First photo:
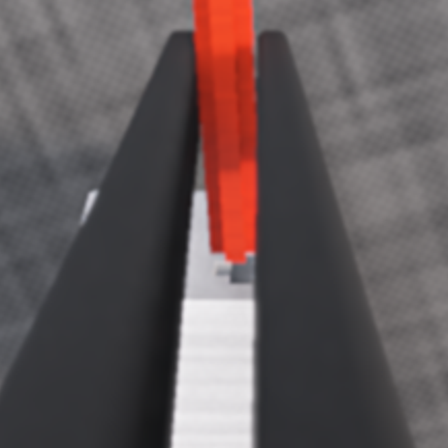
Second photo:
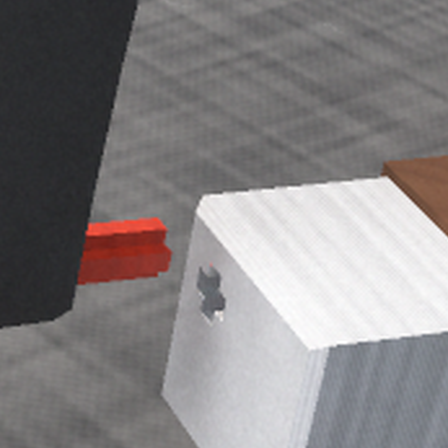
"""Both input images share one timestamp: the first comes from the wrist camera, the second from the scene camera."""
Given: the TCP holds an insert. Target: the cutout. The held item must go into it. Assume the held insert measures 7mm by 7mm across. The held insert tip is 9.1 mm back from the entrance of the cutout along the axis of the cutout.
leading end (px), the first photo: x=235, y=247
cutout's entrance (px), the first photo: x=241, y=269
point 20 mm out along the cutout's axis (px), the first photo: x=240, y=146
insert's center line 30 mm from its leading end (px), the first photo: x=224, y=48
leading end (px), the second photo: x=157, y=247
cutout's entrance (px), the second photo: x=210, y=294
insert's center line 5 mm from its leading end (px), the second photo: x=121, y=250
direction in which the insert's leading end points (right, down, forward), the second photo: [0.94, -0.07, 0.33]
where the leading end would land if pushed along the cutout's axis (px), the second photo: x=222, y=240
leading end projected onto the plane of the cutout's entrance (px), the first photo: x=235, y=303
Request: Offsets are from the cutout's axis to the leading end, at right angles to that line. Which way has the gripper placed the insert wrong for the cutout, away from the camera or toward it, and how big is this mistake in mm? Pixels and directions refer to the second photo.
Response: Toward the camera, 5 mm.
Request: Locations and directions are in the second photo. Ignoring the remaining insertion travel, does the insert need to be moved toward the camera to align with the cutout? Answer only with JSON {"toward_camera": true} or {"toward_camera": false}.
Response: {"toward_camera": false}
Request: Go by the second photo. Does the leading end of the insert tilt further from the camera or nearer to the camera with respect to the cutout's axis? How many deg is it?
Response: further, 3 degrees
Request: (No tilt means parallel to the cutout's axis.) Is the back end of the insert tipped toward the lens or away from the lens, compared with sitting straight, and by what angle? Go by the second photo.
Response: Toward the lens, 3°
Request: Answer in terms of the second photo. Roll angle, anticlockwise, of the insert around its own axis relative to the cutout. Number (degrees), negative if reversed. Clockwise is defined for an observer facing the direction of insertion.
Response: 2
